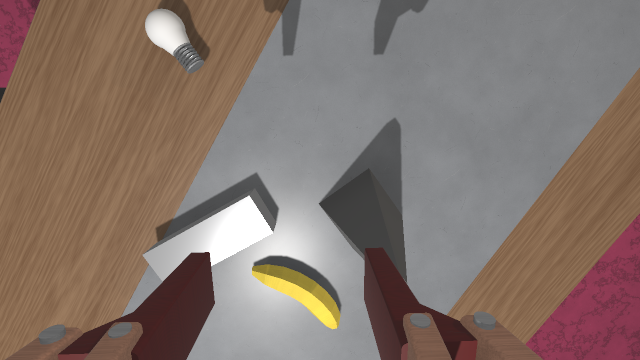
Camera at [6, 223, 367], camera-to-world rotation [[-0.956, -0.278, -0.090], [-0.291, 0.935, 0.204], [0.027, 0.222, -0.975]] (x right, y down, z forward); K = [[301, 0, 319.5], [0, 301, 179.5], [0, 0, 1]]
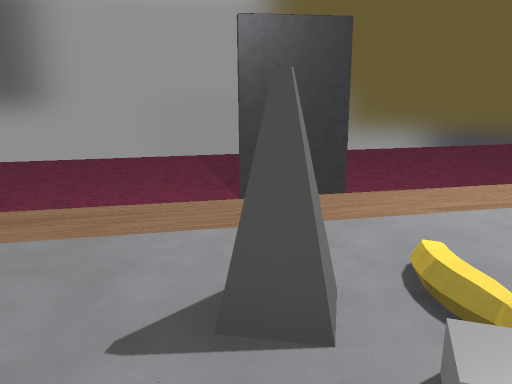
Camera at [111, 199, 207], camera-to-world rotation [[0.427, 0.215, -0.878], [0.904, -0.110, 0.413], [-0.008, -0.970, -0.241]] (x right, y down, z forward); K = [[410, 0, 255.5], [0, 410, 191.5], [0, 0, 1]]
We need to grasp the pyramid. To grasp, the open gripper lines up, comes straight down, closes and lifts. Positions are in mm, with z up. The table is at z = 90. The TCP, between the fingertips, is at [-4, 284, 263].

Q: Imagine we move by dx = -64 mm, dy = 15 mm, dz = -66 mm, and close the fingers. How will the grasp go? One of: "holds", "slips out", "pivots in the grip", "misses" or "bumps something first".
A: holds

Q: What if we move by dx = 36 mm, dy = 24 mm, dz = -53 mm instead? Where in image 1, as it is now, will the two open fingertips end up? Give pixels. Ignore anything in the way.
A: [170, 247] and [274, 245]

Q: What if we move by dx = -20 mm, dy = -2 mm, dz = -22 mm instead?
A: [272, 260] and [398, 256]

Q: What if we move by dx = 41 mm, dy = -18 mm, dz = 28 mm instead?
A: [42, 240] and [261, 234]

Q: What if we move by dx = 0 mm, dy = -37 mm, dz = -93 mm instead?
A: [269, 153] and [358, 152]
